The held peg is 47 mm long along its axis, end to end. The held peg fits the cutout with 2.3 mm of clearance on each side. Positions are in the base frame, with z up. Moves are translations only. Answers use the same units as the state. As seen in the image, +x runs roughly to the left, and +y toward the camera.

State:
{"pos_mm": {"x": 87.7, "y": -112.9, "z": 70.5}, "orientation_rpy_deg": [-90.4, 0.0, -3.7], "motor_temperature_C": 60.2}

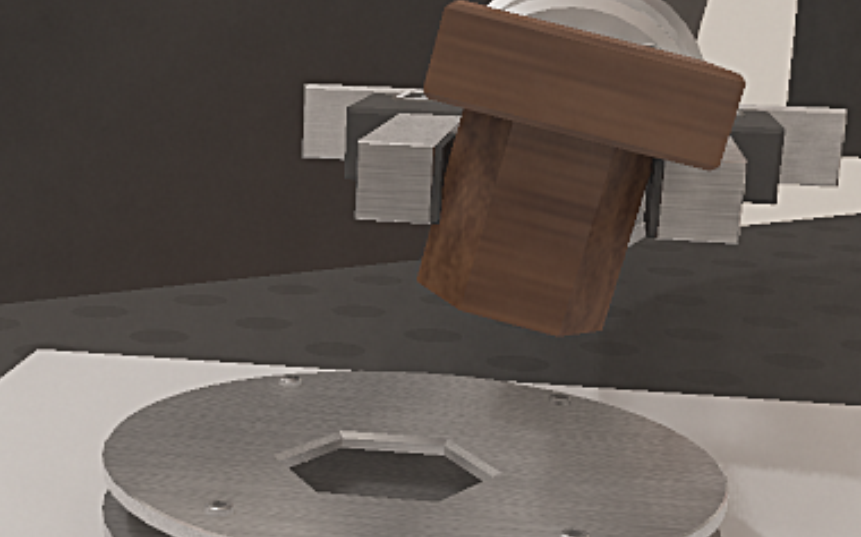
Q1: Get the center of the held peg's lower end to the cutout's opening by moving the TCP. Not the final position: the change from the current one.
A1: {"x": 19.3, "y": 3.6, "z": -29.0}

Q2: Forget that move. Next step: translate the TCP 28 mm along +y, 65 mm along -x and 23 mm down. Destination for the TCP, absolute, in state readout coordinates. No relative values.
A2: {"x": 22.7, "y": -84.9, "z": 47.5}
